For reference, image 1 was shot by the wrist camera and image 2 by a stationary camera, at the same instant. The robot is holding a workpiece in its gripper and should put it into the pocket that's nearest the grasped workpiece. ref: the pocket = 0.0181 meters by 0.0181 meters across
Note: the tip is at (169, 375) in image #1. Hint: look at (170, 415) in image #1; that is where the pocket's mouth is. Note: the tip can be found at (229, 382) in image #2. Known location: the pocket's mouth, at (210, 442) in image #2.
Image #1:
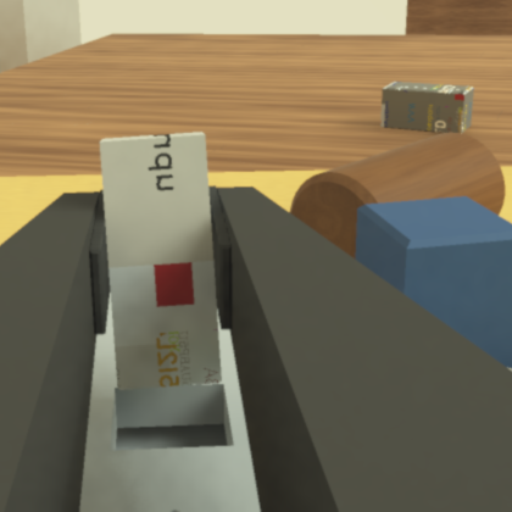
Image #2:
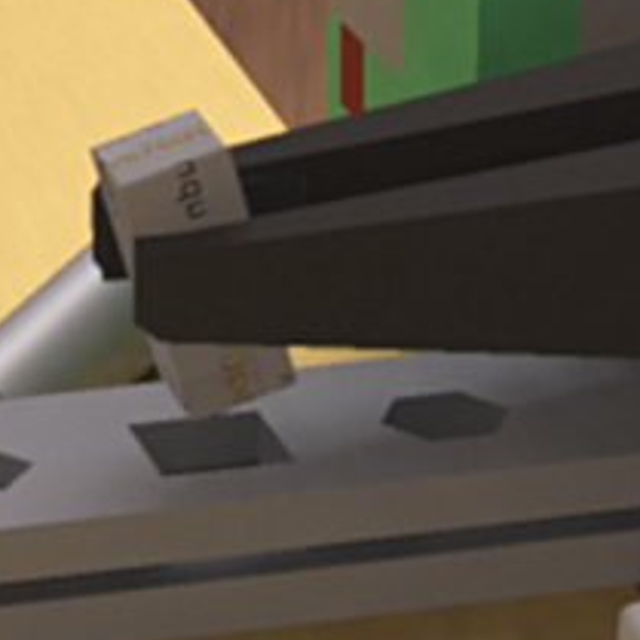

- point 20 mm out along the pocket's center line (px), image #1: (166, 296)
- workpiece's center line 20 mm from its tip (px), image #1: (160, 242)
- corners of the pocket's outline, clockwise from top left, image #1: (114, 387), (223, 383), (233, 445), (109, 450)
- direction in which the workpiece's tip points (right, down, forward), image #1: [0.07, 1.00, 0.04]
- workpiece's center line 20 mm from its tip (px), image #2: (189, 251)
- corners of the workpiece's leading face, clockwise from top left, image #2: (165, 380), (263, 342), (294, 384), (194, 422)
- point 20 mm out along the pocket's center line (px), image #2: (210, 301)
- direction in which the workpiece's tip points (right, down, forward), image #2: [0.31, 0.83, 0.46]
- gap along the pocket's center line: 8 mm
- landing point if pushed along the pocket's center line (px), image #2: (229, 440)
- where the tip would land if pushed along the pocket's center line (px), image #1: (171, 424)

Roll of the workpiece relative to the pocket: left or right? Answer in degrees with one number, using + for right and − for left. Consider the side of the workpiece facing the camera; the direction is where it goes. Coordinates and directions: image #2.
0

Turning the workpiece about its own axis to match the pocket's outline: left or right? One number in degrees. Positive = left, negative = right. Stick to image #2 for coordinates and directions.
0

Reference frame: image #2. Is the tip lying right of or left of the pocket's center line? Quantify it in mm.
2 mm right

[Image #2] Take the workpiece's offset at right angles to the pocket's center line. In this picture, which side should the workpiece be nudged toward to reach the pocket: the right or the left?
It should be nudged toward the left.

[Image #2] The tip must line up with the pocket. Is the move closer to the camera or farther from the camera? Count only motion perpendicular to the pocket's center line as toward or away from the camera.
closer

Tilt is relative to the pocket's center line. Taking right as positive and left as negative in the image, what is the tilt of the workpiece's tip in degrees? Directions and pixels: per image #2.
15°

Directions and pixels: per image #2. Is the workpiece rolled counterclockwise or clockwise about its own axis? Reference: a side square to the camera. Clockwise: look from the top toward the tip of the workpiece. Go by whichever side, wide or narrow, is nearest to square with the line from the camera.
counterclockwise

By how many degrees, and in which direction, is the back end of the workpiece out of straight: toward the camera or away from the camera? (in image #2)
7°, toward the camera

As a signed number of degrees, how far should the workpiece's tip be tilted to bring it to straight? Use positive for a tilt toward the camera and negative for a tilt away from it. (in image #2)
+7°

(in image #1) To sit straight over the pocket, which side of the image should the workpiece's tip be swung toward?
Left

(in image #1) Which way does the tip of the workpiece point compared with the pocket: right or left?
Right
